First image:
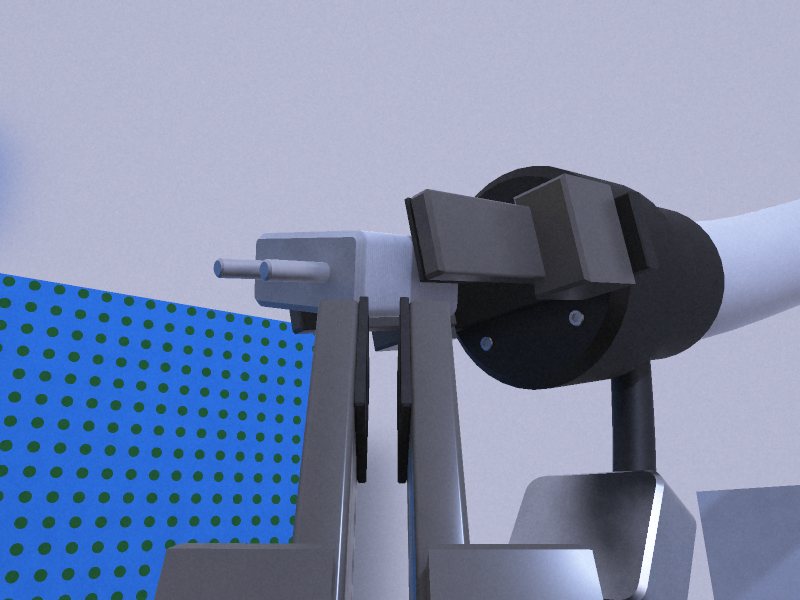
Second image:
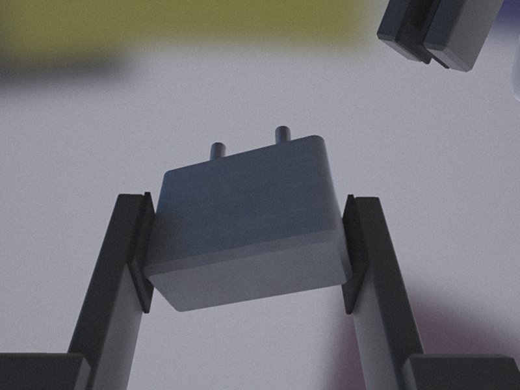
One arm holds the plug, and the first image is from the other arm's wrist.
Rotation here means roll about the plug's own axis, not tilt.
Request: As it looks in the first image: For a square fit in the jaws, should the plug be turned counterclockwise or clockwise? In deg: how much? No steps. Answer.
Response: counterclockwise, 18.5 deg

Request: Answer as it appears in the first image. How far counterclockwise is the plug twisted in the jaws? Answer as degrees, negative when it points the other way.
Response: -18.5

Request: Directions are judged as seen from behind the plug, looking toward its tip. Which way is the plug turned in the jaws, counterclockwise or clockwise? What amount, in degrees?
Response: counterclockwise, 18.5 deg
